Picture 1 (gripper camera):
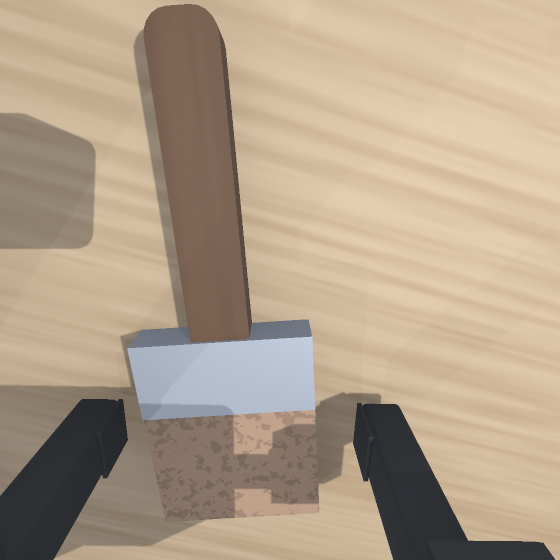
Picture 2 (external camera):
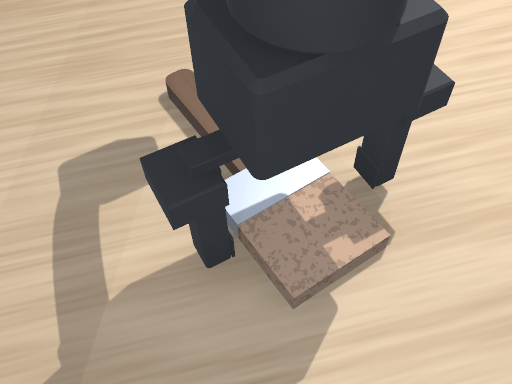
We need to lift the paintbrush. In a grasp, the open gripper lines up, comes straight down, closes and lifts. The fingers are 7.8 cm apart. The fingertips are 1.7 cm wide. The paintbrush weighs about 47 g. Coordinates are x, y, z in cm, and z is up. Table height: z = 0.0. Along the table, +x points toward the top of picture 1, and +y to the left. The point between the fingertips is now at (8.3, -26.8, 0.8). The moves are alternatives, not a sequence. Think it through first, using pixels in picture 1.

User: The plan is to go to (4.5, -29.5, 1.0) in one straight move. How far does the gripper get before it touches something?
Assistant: Path of the gripper's tip: (241, 421) to (317, 511)
Height above the table: 0.8 cm to 1.0 cm
After 1.5 cm, a finger hits the paintbrush at (148, 437).
Answer: About 1.5 cm

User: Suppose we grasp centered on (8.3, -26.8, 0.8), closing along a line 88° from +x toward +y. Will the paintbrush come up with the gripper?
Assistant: Open fingertips: (125, 419) and (354, 423)
Their height above the table: 0.8 cm
Way in: clear.
The fingers overlap it by 0.5 cm from their tips.
Width at the pads: 5.7 cm
Once gripped, the pads press on it about 5° from head-on.
Weight: about 47 g
Center of mass: (225, 357), 2.2 cm horizontally from the middle of where it's gripped
The pads can hold that.
Answer: Yes

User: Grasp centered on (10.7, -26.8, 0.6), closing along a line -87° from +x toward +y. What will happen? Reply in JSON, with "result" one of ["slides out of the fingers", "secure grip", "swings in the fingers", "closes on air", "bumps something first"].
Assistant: Open fingertips: (118, 363) and (357, 351)
Their height above the table: 0.6 cm
Way in: clear.
The fingers overlap it by 0.7 cm from their tips.
Width at the pads: 5.5 cm
Once gripped, the pads press on it head-on.
Weight: about 47 g
Center of mass: (225, 357), 0.0 cm horizontally from the middle of where it's gripped
The pads can hold that.
Answer: {"result": "secure grip"}

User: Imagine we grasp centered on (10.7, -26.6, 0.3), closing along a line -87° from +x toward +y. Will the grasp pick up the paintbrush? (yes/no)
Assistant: Open fingertips: (118, 356) and (352, 344)
Their height above the table: 0.3 cm
Way in: clear.
The fingers overlap it by 1.0 cm from their tips.
Width at the pads: 5.5 cm
Once gripped, the pads press on it head-on.
Weight: about 47 g
Center of mass: (225, 357), 0.3 cm horizontally from the middle of where it's gripped
The pads can hold that.
Answer: yes

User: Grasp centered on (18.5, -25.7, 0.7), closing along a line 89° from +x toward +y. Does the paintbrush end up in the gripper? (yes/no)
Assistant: Open fingertips: (32, 86) and (335, 92)
Their height above the table: 0.7 cm
Way in: clear.
The fingers overlap it by 0.5 cm from their tips.
Width at the pads: 1.9 cm
Once gripped, the pads press on it head-on.
Weight: about 47 g
Center of mass: (225, 357), 7.9 cm horizontally from the middle of where it's gripped
The pads can hold that.
Answer: yes
